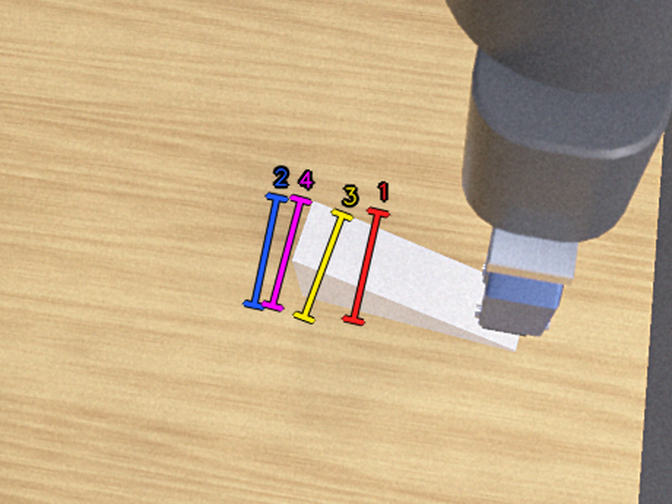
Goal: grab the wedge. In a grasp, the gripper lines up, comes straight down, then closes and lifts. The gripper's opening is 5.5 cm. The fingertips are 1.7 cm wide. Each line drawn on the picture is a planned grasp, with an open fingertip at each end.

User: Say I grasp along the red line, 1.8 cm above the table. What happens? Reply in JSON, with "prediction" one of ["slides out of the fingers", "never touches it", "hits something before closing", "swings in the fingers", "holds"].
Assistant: {"prediction": "holds"}
